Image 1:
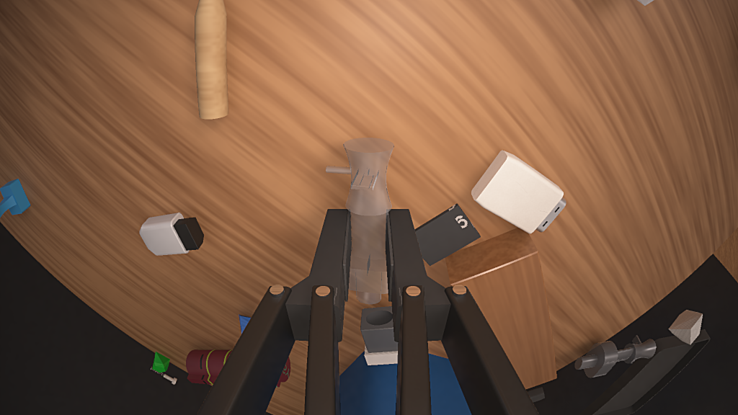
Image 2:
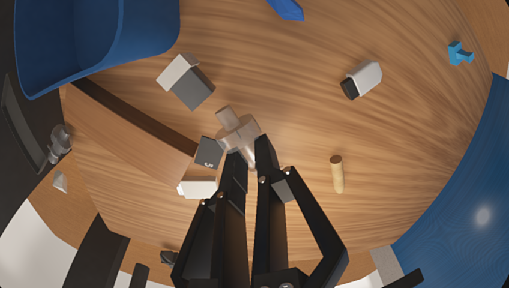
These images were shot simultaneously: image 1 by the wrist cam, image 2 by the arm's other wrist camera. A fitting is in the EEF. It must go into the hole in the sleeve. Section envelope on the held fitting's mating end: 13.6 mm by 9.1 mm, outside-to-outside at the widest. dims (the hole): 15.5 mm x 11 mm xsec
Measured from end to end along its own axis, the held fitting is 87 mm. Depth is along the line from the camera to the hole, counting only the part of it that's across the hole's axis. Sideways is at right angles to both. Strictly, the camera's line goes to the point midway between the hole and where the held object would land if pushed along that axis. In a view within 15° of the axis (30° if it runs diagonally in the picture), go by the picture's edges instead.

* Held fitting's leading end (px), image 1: (368, 298)
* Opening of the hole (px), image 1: (379, 317)
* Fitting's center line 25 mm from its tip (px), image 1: (368, 263)
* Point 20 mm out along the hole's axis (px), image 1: (373, 293)
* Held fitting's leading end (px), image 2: (222, 109)
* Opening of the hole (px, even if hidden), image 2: (204, 99)
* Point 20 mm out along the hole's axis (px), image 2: (223, 118)
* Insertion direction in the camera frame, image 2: [-0.63, -0.66, -0.41]
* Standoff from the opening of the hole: 14.6 mm
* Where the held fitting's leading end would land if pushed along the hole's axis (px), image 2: (208, 95)
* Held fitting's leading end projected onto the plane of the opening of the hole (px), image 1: (373, 315)
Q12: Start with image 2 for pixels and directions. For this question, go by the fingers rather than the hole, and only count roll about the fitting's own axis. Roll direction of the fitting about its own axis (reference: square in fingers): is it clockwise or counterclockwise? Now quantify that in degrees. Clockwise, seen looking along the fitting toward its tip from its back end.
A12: 9.8° clockwise
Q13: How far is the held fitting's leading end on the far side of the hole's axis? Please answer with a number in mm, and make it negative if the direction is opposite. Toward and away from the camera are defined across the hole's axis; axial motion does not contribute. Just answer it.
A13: 0.9
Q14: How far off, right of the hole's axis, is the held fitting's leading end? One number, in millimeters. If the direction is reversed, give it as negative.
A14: 4.1
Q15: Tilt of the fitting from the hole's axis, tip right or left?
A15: Right
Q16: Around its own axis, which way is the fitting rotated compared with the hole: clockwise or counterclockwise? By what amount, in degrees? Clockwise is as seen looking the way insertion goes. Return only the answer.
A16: 7.0° clockwise
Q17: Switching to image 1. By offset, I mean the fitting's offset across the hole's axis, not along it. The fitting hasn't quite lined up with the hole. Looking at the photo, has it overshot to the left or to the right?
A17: It has overshot to the left.
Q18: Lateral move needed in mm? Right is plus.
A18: 3.0 mm
